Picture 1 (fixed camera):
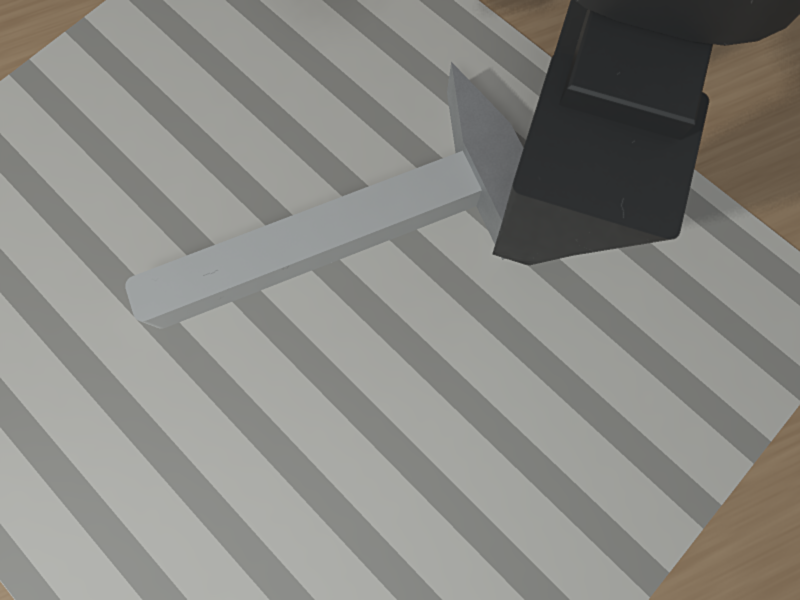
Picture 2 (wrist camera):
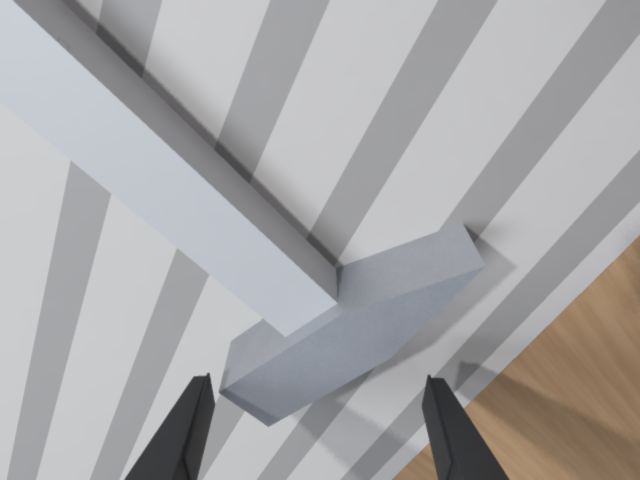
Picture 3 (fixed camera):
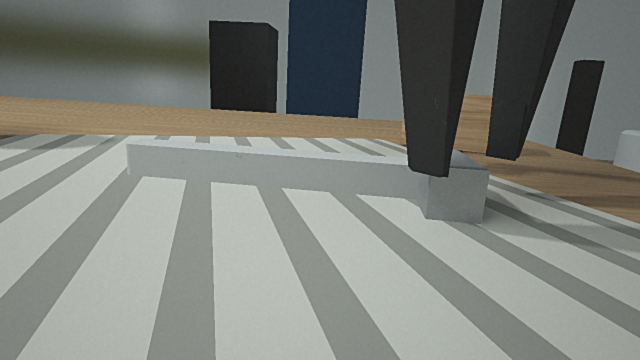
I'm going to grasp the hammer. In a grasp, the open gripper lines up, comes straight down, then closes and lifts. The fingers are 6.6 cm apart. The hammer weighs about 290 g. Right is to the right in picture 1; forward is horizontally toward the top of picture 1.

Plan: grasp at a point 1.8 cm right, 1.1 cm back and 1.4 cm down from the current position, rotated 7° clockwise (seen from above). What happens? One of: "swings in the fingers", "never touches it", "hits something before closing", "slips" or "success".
slips
